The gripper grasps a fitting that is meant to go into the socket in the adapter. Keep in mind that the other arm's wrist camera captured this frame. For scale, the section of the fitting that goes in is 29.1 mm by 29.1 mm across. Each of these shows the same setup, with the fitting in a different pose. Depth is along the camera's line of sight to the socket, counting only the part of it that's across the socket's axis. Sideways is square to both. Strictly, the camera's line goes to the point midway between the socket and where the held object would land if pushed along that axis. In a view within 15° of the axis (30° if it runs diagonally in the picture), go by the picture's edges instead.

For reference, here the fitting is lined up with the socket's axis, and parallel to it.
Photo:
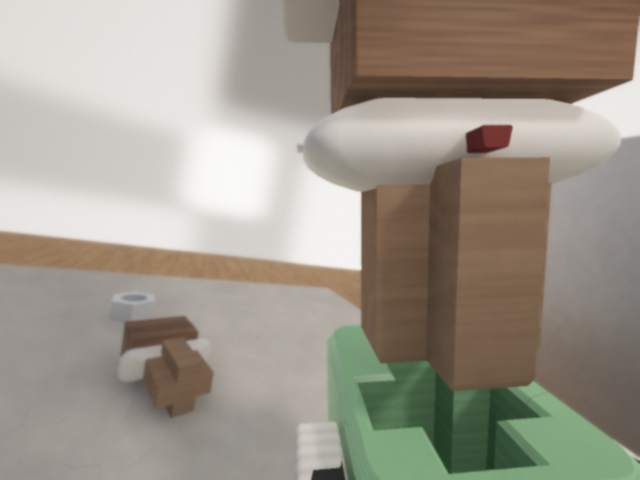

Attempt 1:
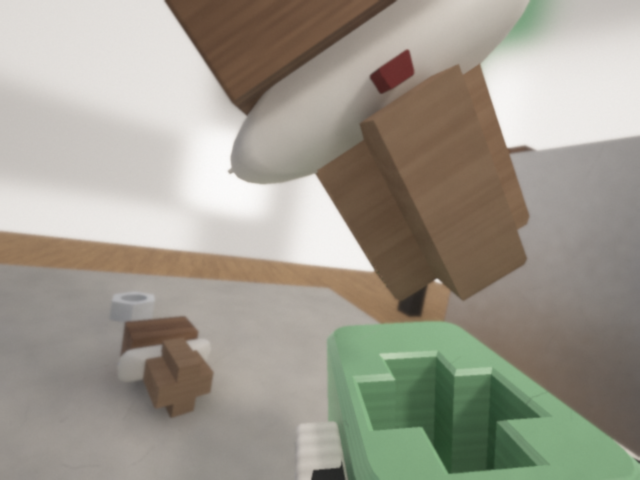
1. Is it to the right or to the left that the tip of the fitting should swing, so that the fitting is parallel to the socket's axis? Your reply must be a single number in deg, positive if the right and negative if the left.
-21
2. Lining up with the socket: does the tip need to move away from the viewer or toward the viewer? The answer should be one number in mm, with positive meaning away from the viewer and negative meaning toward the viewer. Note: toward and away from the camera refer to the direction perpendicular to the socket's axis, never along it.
-7.3

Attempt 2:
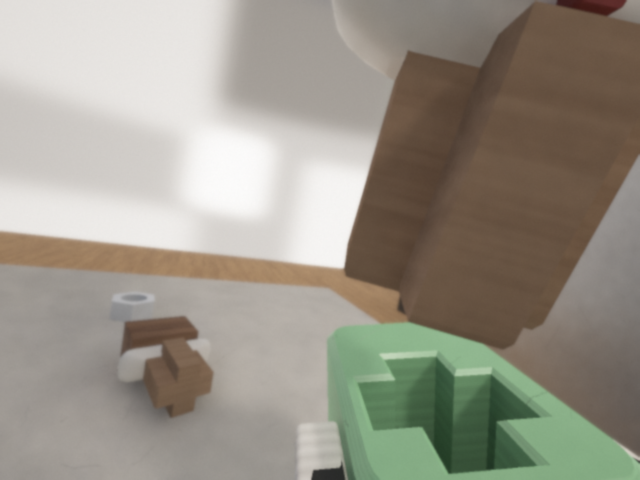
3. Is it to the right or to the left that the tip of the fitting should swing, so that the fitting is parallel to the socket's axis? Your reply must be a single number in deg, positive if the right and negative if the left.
18
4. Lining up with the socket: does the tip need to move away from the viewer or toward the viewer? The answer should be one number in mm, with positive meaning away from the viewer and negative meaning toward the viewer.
7.9

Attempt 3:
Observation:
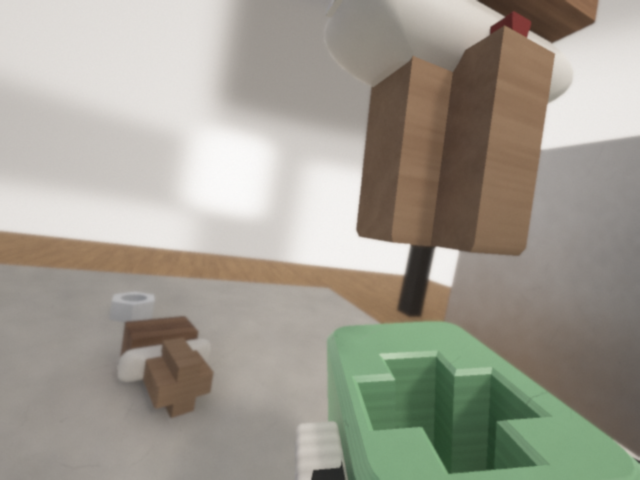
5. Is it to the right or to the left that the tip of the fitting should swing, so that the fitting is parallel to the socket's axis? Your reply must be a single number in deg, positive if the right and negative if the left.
5
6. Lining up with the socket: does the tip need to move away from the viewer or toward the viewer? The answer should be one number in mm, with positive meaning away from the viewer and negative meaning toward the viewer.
-4.6
